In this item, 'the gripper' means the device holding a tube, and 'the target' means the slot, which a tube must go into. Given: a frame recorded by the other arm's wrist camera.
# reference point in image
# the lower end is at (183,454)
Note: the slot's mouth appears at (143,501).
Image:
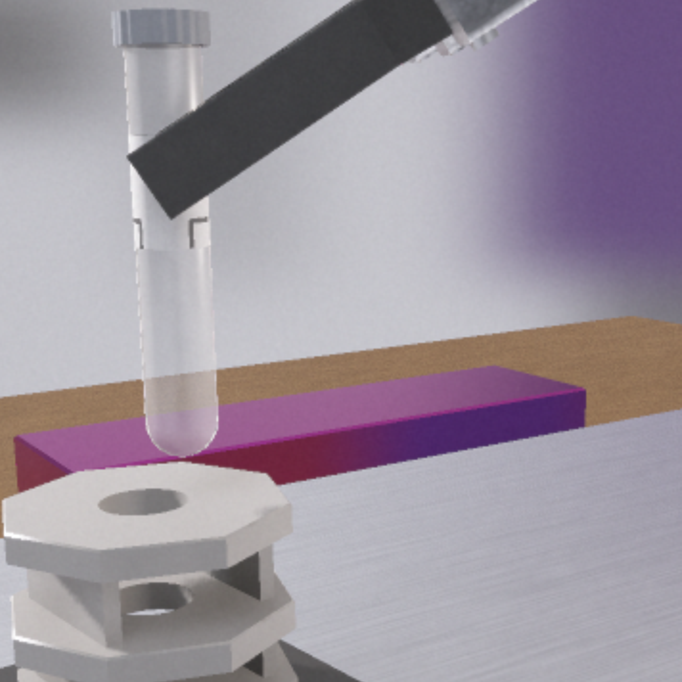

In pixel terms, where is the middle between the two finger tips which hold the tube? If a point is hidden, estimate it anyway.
(148,184)

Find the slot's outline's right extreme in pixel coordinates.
(188,498)

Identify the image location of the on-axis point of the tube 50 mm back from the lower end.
(168,165)

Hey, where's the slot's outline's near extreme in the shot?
(143,515)

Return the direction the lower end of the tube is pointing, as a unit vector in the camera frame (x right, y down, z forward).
[0.01, 0.97, 0.23]

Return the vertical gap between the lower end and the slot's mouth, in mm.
8.1 mm

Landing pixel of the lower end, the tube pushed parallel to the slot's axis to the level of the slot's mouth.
(186,498)

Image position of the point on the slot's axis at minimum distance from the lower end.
(141,457)

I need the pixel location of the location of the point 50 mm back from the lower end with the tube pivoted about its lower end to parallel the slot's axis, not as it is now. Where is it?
(168,165)

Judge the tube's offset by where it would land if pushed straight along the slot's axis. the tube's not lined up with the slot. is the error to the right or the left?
to the right

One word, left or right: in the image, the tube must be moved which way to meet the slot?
left

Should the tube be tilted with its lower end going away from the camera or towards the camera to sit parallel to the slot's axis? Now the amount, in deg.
0°

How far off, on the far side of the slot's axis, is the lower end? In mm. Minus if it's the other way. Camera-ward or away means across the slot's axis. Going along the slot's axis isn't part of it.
0.0
